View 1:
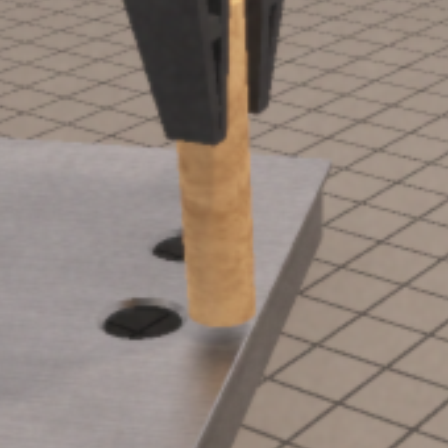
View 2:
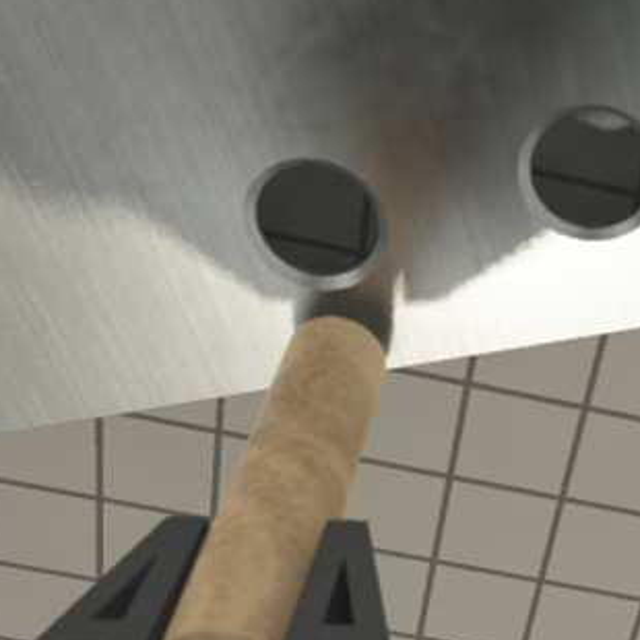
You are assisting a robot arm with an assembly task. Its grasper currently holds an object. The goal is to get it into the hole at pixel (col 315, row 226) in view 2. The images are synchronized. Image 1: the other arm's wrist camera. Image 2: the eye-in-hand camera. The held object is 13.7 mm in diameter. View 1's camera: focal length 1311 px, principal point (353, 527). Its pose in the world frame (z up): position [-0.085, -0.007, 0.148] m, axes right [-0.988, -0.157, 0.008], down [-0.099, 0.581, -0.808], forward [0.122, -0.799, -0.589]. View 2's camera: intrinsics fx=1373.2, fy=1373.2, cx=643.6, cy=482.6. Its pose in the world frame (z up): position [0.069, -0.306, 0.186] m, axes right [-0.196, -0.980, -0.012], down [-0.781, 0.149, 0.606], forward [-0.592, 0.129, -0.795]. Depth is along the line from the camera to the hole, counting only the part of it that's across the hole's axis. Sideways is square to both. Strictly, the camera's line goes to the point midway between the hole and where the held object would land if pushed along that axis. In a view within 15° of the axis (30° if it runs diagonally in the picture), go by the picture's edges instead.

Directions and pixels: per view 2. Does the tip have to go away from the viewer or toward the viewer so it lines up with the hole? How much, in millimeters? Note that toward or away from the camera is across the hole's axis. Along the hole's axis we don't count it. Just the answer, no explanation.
Toward, 15.8 mm
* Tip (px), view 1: (222, 311)
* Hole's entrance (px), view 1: (142, 317)
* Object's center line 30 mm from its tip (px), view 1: (214, 169)
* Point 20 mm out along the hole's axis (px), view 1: (133, 228)
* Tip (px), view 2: (336, 359)
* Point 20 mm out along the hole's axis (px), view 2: (282, 301)
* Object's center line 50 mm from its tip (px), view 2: (249, 604)
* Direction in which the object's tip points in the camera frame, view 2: [0.01, -0.61, 0.80]
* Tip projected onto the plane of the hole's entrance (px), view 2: (342, 343)
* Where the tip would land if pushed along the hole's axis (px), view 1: (223, 330)
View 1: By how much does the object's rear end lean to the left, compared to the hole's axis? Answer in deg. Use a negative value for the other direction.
0
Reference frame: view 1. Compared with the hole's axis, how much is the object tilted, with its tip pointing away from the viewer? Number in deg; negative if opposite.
0
